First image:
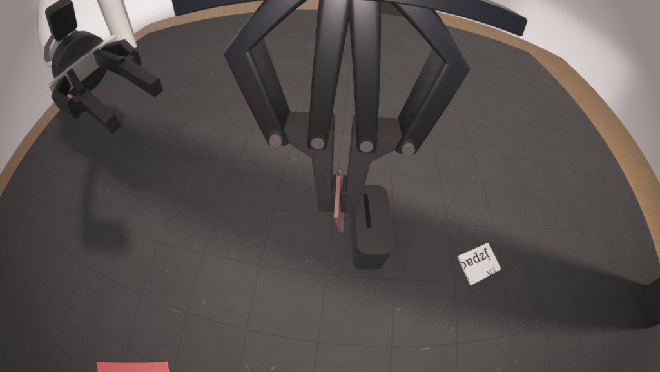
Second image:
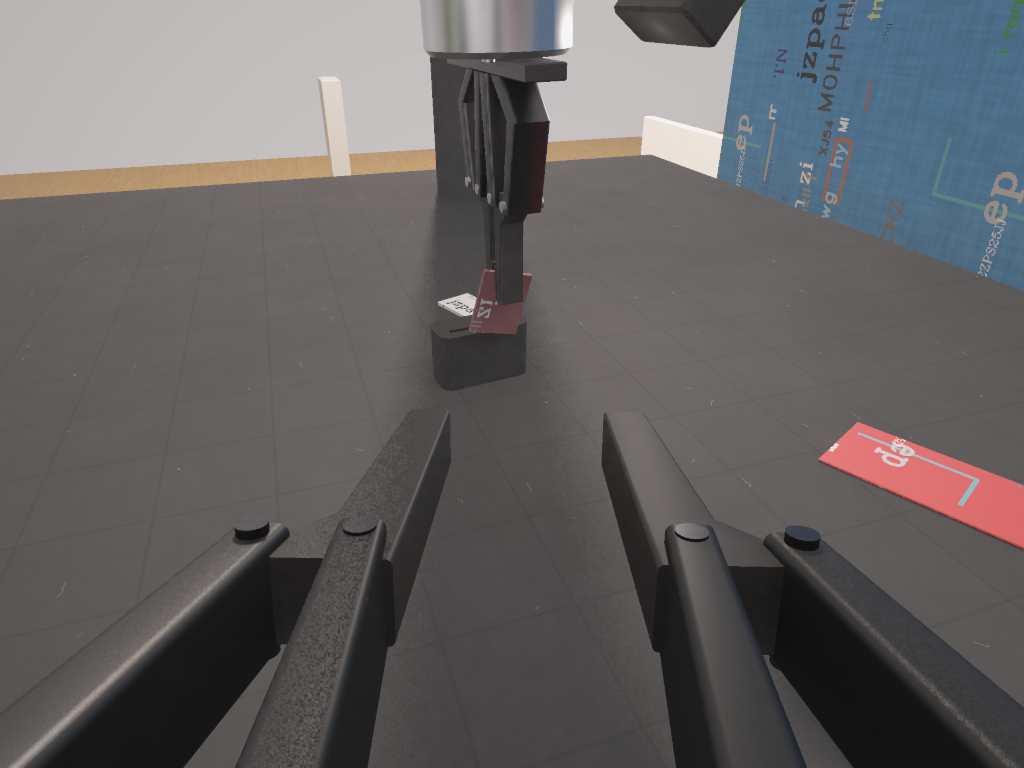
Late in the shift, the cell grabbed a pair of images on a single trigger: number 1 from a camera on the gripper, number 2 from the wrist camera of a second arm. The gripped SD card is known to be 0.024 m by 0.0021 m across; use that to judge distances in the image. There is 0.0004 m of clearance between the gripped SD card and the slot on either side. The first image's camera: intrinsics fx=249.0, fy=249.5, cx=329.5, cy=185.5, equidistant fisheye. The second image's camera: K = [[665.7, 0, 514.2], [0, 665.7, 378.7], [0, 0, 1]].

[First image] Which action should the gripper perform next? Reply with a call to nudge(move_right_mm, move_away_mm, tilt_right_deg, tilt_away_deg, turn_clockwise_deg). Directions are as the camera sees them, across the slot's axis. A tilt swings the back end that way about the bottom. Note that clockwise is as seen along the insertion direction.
nudge(14.5, 7.3, 4, 14, -5)

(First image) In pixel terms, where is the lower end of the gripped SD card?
(342, 213)

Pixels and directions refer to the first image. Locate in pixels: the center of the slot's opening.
(367, 209)

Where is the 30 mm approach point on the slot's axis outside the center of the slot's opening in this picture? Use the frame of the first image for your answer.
(374, 179)

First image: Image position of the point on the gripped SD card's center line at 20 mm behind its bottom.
(339, 201)

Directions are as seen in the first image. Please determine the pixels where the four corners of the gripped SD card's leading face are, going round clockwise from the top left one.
(341, 194), (344, 194), (342, 233), (339, 233)

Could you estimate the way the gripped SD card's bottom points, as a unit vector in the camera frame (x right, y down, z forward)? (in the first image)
[0.11, 0.40, 0.91]

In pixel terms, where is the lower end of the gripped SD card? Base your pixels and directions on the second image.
(492, 332)

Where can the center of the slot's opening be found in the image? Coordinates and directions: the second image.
(472, 327)

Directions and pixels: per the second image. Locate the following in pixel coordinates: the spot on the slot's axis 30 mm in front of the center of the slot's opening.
(470, 270)

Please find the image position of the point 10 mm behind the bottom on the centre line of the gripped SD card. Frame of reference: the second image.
(497, 314)

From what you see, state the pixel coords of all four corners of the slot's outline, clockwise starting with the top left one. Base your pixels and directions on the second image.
(448, 330), (493, 321), (496, 323), (450, 332)

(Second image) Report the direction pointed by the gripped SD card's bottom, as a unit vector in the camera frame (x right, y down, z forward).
[-0.25, 0.83, 0.49]

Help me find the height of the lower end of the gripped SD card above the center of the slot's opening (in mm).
2.9

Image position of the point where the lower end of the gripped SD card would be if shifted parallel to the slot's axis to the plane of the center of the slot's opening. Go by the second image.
(492, 337)

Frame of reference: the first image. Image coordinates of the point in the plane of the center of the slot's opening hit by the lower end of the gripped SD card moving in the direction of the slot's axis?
(341, 215)

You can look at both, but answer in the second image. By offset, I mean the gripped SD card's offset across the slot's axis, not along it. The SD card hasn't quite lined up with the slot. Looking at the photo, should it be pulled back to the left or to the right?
It should be pulled back to the left.

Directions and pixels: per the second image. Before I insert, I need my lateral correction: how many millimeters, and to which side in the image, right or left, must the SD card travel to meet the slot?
9.7 mm, left

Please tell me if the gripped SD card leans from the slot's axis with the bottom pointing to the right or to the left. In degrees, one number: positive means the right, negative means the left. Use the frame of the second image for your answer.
-14

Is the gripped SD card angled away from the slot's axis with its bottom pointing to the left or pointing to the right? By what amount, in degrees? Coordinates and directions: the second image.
14 degrees left
